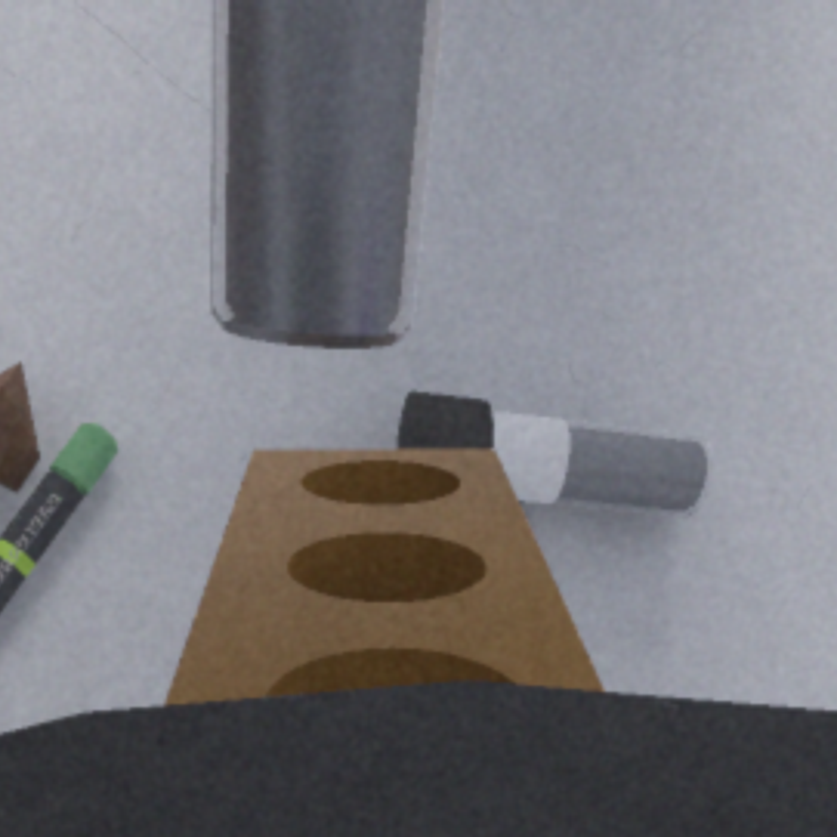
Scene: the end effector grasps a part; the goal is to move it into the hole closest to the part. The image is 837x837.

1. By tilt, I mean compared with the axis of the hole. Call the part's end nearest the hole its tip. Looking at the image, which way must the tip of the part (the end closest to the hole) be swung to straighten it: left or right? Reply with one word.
right
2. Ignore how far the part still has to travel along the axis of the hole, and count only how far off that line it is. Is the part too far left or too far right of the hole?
left
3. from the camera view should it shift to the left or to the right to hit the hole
to the right
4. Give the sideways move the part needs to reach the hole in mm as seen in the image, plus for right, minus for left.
+5.8 mm
